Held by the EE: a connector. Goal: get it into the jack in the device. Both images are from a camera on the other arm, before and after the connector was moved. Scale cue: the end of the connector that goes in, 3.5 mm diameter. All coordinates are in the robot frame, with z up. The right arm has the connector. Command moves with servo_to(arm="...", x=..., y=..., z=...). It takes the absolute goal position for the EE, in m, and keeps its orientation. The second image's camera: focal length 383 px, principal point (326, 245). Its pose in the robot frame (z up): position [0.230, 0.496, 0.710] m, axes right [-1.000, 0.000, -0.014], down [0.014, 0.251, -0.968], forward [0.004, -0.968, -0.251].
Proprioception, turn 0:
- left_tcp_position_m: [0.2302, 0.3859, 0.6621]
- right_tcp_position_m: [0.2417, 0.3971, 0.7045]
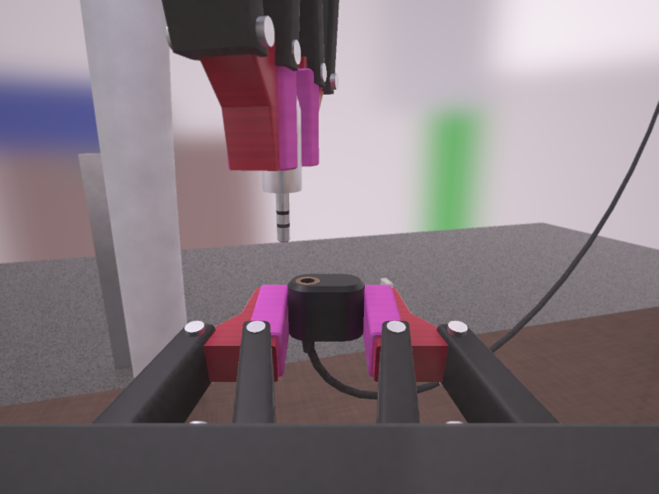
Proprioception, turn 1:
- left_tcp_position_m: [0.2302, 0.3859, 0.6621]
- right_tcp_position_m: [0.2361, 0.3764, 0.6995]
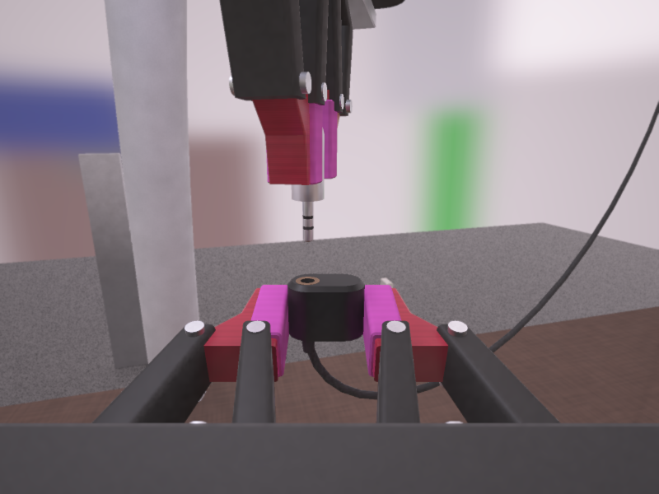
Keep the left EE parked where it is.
servo_to(arm="left", x=0.2302, y=0.3859, z=0.6621)
